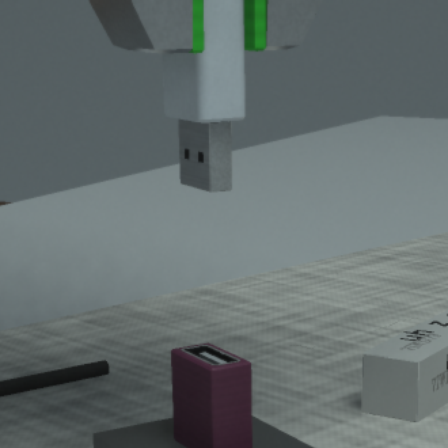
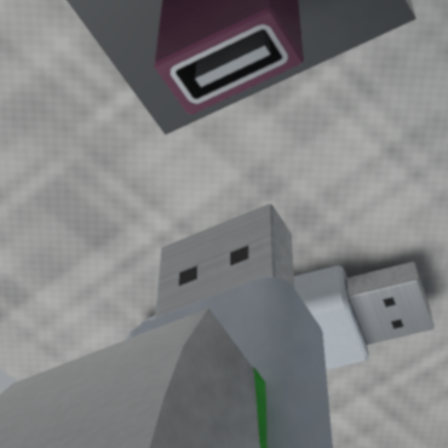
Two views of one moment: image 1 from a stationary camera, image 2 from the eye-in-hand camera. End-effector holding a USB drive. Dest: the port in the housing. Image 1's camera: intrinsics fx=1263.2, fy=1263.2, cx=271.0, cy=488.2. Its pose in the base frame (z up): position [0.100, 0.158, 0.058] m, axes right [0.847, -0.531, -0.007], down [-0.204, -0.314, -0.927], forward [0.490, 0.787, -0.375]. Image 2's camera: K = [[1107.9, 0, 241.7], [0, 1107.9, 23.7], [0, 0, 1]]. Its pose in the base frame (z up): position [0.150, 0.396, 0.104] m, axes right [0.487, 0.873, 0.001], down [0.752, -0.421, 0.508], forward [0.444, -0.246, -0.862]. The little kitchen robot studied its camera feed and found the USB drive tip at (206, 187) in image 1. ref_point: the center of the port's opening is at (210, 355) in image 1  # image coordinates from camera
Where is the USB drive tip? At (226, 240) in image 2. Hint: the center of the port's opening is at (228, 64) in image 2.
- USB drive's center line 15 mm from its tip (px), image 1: (203, 100)
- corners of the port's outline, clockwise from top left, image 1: (183, 349), (205, 345), (238, 360), (215, 365)
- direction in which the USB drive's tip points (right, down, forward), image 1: [0.01, 0.93, 0.37]
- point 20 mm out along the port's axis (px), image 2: (227, 167)
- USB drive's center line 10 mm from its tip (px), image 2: (224, 316)
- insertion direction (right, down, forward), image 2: [0.00, -0.51, 0.86]
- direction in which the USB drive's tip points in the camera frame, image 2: [0.00, -0.51, 0.86]
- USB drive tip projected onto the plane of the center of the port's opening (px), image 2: (228, 64)
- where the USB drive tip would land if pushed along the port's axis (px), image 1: (210, 355)

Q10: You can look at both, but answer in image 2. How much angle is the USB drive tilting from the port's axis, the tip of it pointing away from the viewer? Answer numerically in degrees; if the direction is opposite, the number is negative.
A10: 0

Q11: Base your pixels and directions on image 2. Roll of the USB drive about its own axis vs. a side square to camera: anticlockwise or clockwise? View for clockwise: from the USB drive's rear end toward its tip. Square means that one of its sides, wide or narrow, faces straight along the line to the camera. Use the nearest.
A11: anticlockwise

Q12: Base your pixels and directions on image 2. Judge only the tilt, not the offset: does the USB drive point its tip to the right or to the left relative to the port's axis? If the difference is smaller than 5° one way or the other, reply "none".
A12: none
